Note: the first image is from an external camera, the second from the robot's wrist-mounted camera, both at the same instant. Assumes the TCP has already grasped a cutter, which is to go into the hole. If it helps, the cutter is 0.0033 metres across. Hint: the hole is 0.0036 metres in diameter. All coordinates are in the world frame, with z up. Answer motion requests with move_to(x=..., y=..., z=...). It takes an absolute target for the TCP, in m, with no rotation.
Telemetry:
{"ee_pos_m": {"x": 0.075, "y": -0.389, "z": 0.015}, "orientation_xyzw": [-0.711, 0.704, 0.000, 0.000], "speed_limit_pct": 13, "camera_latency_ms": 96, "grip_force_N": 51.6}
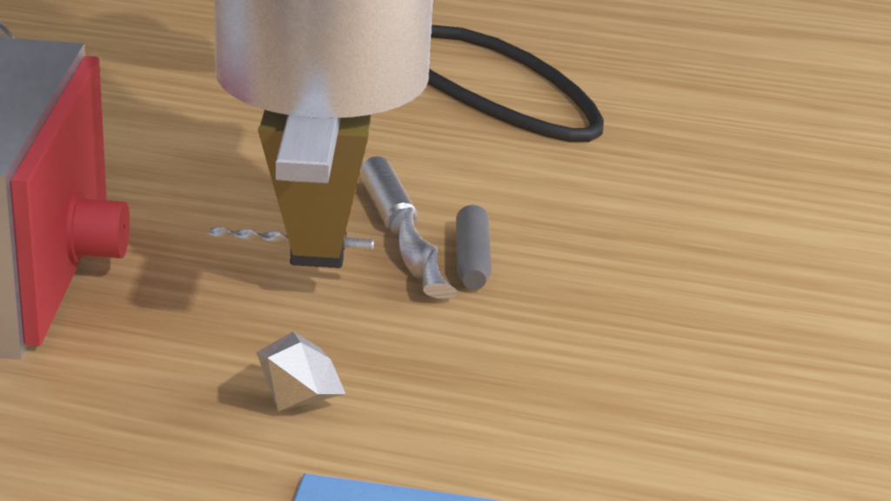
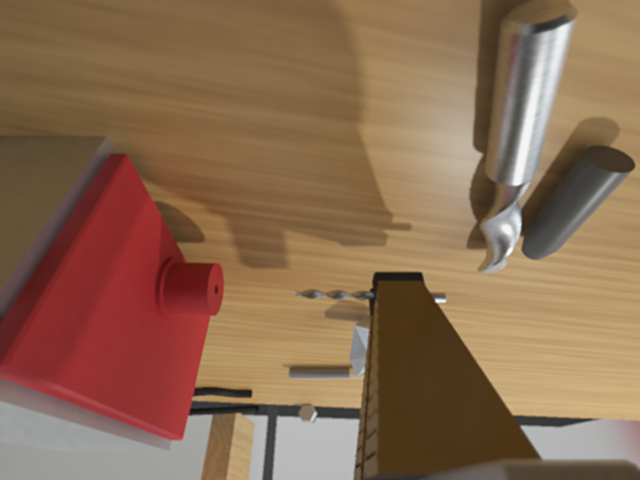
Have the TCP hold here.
move_to(x=0.075, y=-0.389, z=0.015)
